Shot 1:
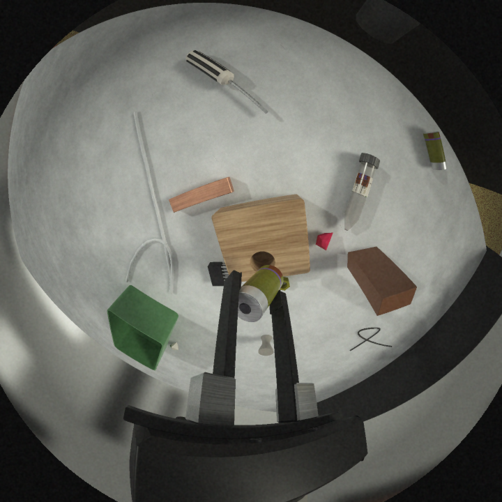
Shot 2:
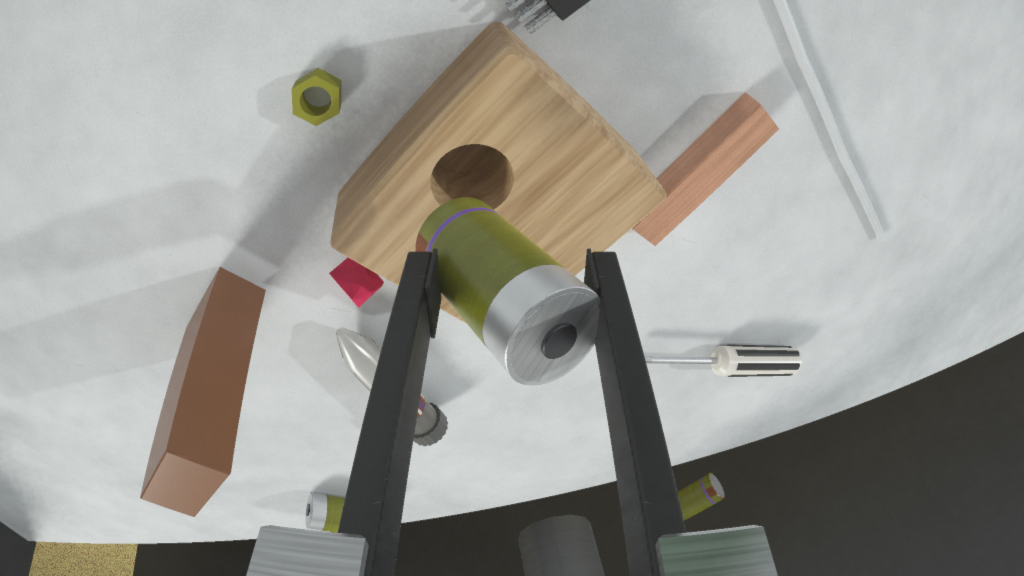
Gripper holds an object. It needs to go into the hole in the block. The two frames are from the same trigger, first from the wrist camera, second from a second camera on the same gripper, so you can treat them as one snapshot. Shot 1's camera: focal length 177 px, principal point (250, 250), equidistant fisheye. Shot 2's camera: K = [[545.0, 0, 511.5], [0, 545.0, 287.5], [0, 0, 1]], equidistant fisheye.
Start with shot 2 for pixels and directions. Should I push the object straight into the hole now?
Not yet. Tilt the object's tail end 21° left and 4° away from the camera, pivoting on its tip. Shift the object 7.5 mm right and 2.8 mm toward the camera. Then guide it straight in.
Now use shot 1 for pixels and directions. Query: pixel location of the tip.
(270, 277)
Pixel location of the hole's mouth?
(262, 262)
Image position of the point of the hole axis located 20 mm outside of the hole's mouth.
(261, 273)
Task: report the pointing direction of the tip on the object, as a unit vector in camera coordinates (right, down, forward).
[0.43, -0.31, 0.85]
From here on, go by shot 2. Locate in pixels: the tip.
(457, 239)
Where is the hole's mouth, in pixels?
(472, 181)
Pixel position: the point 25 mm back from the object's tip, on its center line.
(501, 283)
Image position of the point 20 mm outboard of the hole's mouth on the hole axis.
(480, 216)
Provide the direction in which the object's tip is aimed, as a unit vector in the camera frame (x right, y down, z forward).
[-0.51, -0.50, 0.71]
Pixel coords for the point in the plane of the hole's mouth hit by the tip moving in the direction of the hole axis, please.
(450, 193)
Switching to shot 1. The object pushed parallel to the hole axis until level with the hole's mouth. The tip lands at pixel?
(270, 263)
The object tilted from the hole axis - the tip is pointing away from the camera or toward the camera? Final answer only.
Away
